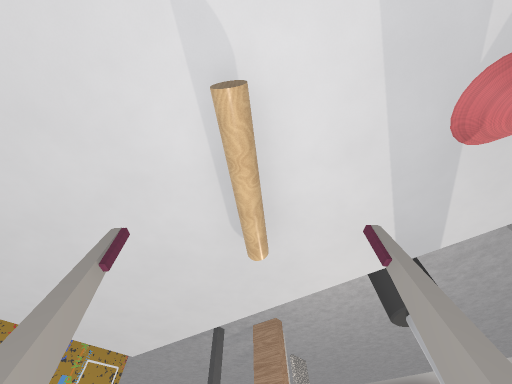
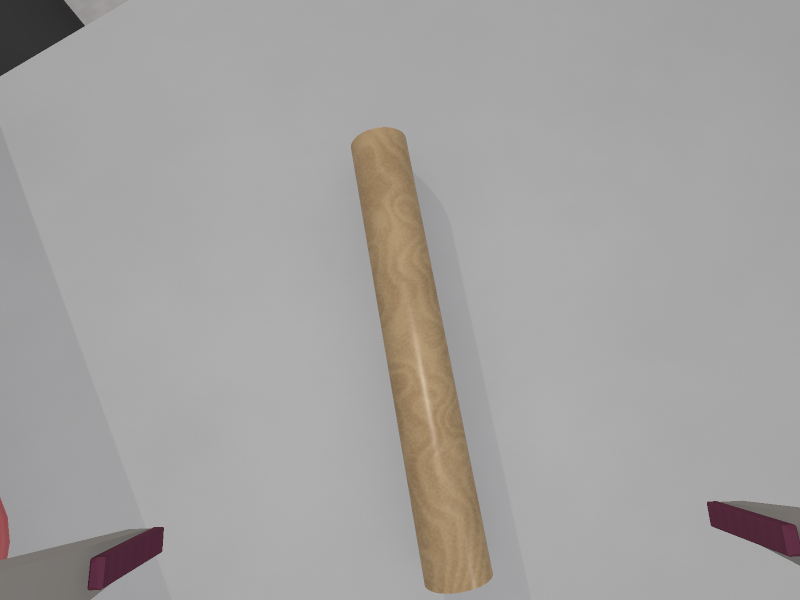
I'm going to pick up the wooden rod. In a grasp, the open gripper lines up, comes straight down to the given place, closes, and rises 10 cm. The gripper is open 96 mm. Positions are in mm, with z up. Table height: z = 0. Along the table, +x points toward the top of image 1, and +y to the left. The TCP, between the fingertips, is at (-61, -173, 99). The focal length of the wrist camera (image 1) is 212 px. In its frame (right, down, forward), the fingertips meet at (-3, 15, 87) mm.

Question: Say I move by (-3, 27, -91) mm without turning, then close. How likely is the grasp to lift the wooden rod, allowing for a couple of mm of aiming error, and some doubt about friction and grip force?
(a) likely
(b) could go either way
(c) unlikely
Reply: a

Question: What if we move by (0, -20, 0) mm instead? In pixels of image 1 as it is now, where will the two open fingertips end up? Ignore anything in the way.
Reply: (179, 229) and (411, 226)

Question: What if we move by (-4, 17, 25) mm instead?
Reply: (46, 299) and (342, 292)

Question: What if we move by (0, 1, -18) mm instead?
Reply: (143, 202) and (345, 200)

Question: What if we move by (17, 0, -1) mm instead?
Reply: (113, 196) and (376, 194)

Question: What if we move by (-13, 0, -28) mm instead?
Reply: (160, 208) and (334, 206)

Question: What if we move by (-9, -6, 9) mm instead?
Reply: (141, 263) and (381, 258)

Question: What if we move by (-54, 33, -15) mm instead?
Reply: (117, 274) and (274, 271)
